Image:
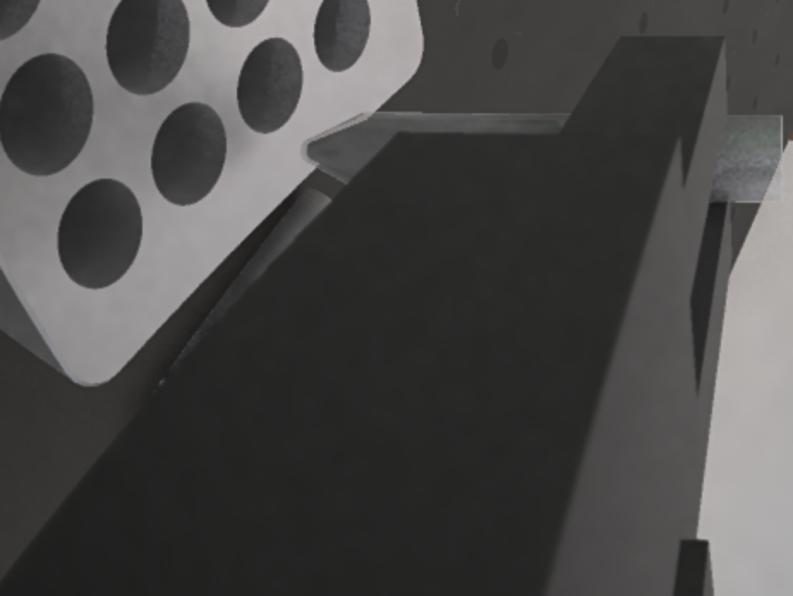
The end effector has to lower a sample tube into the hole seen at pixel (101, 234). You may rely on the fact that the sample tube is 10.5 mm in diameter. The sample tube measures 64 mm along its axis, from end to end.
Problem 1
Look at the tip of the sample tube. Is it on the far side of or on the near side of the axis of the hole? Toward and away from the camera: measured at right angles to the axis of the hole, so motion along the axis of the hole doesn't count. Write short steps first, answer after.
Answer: Tip at x=305, y=150, hole at x=101, y=234
Gap along the axis ≈ 6.7 mm
Pushed straight in, it lands at x=271, y=140
Its miss has a component of 135.3 px to the far side
Scale that way ≈ 5.52 px/mm
Offset = 135.3 / 5.52 = 24.5 mm
Answer: far side

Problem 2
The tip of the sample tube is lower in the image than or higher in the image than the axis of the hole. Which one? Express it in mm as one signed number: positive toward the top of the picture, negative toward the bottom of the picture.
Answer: 18.9

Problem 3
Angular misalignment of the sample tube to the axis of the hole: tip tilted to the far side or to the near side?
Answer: near side
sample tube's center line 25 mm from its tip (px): x=473, y=155
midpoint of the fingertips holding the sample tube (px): x=678, y=151
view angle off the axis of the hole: 39°
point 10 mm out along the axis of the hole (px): x=150, y=258
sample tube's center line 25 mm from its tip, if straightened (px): x=454, y=192
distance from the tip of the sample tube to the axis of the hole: 30.9 mm
